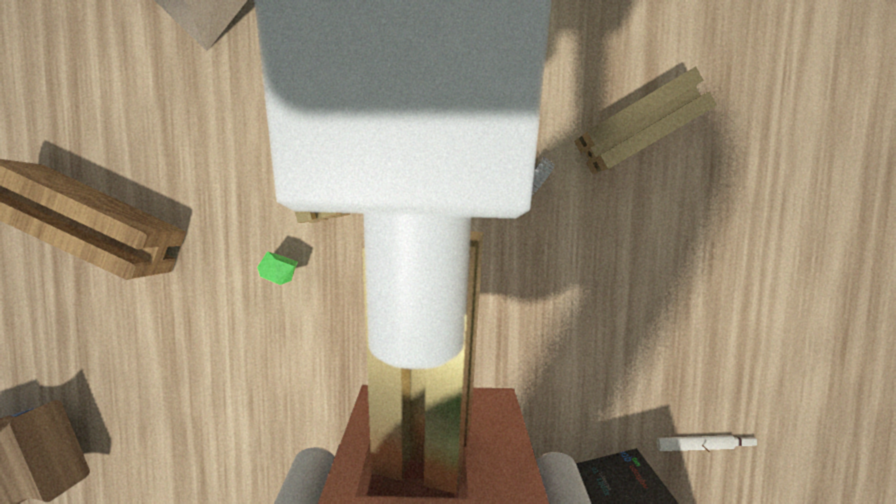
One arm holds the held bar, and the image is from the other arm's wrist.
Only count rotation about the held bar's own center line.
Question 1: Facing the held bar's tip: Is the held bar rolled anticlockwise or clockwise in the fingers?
Anticlockwise

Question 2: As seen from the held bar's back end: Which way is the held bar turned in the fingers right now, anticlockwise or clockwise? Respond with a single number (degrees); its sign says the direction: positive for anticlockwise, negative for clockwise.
-13

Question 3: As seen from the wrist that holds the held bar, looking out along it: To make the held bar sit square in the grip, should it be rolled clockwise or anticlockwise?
Anticlockwise
